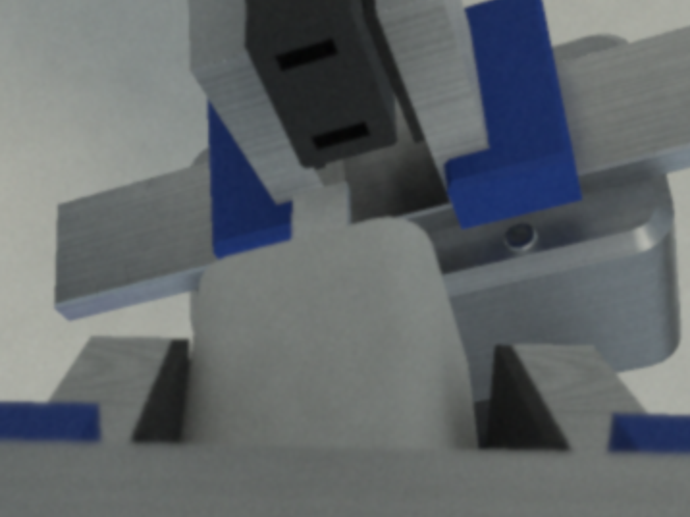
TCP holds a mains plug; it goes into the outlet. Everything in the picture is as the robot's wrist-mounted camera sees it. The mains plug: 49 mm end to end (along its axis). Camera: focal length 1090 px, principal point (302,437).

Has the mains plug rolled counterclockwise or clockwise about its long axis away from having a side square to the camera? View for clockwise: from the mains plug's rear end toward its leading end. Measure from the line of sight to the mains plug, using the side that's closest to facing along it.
Counterclockwise
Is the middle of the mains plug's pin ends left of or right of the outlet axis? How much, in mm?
Right, 1.2 mm
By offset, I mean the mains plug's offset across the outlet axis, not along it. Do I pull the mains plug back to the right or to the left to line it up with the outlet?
left
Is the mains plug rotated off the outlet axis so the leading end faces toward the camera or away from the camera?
Away
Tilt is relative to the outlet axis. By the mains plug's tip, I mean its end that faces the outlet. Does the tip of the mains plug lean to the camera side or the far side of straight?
It leans to the far side, by 8.7°.
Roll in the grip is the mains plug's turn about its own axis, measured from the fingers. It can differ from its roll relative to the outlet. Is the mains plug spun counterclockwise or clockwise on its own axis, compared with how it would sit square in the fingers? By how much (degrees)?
Counterclockwise, 18.9 degrees
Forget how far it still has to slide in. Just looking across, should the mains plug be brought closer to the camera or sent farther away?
closer
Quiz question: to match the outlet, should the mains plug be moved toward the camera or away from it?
Toward it
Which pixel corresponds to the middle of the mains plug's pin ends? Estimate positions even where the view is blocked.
(337,234)
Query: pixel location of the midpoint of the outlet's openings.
(324,97)
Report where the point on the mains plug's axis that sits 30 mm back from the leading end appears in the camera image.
(339,420)
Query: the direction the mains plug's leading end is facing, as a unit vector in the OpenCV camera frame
[0.02, -0.74, 0.67]
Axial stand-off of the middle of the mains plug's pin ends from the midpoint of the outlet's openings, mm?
15.5 mm
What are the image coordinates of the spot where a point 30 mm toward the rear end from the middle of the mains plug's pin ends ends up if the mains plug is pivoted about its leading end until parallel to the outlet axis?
(343,447)
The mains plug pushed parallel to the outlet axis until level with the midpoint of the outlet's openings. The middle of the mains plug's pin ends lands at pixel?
(335,144)
